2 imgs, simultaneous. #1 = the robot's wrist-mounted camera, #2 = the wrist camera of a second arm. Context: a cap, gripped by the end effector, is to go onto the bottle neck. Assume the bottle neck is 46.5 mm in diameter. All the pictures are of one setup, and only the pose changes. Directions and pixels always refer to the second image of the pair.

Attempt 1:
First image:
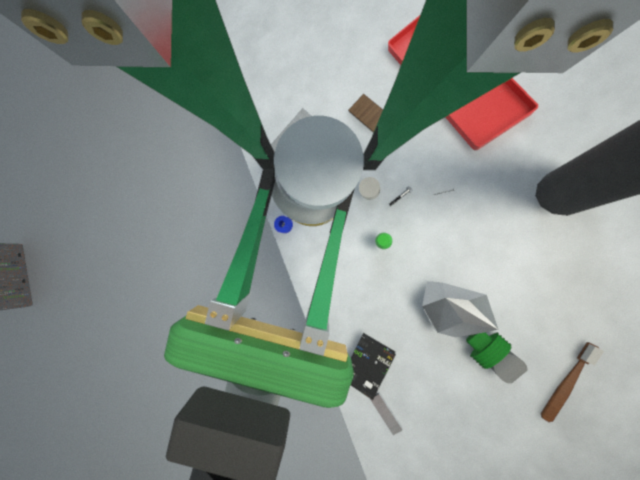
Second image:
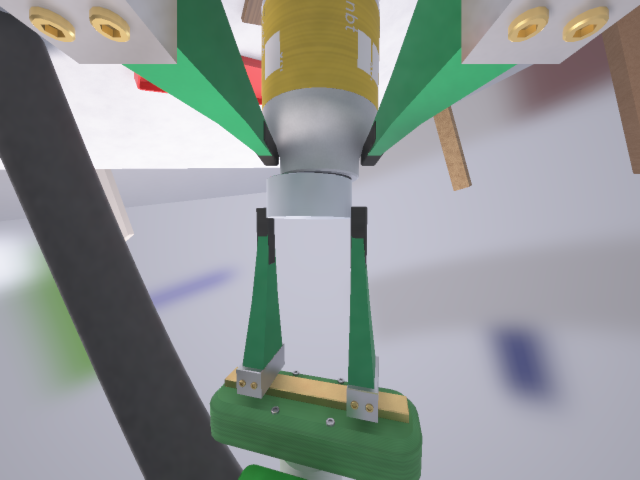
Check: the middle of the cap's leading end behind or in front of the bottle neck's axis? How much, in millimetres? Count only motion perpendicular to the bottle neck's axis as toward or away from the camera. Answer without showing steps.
Behind, 2.0 mm
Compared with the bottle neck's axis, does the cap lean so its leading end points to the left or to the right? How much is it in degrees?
0.0°
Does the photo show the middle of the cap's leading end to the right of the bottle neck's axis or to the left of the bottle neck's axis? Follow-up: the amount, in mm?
Left, 5.9 mm
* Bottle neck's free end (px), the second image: x=319, y=179

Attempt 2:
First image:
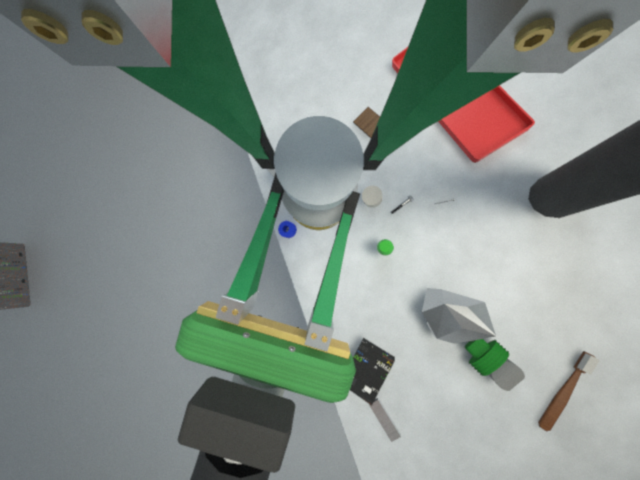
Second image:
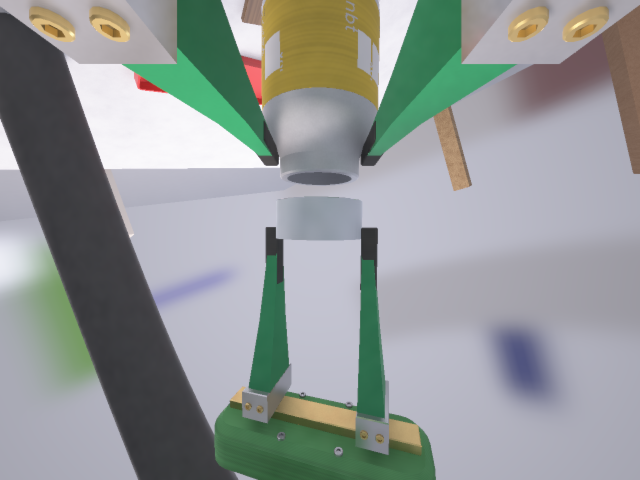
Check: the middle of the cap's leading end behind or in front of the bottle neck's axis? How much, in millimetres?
0.0 mm
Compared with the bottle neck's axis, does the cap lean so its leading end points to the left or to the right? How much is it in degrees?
0.0°
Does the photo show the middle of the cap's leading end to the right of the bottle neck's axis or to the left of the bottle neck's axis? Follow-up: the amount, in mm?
0.0 mm
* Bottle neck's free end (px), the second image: x=319, y=179
